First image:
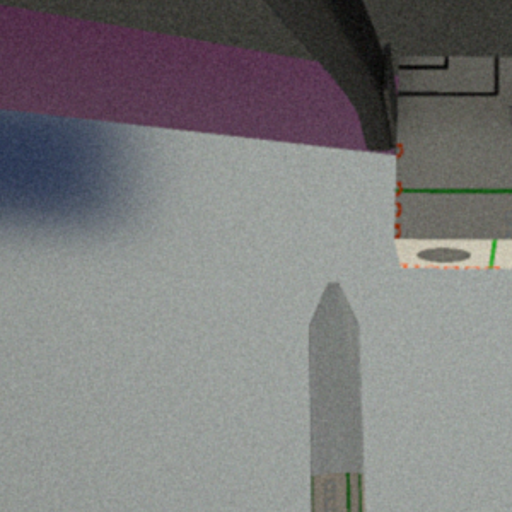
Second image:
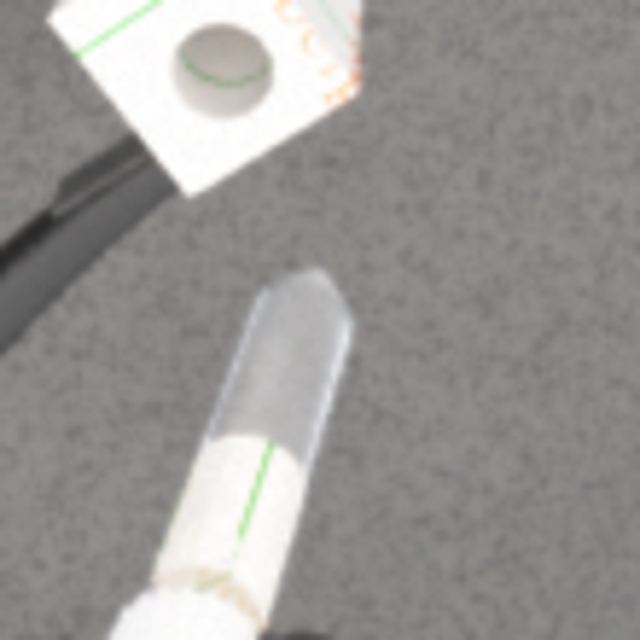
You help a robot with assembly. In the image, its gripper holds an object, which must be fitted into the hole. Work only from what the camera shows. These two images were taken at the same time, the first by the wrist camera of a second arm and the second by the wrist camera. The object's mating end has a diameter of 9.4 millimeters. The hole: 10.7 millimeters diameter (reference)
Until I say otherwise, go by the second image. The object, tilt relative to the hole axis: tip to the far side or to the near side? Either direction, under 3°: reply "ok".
ok
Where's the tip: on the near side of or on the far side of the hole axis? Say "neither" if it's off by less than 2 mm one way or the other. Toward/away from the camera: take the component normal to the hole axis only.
far side
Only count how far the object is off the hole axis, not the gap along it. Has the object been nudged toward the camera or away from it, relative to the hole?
Away from it
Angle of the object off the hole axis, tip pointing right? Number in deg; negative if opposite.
+7
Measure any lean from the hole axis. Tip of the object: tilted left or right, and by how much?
Right by 7°
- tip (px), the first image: [333, 284]
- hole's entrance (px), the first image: [443, 255]
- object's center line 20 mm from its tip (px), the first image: [335, 386]
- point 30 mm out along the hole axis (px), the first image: [442, 409]
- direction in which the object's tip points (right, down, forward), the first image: [-0.06, -0.94, 0.34]
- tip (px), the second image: [316, 278]
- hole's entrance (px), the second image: [222, 72]
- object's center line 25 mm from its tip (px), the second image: [271, 413]
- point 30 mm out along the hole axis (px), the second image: [198, 212]
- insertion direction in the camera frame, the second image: [0.08, -0.41, 0.91]
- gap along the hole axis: 6.8 mm
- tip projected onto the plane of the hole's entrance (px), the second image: [318, 246]
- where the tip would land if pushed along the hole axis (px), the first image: [334, 250]
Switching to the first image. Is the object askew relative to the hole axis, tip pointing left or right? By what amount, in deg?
left, 4°
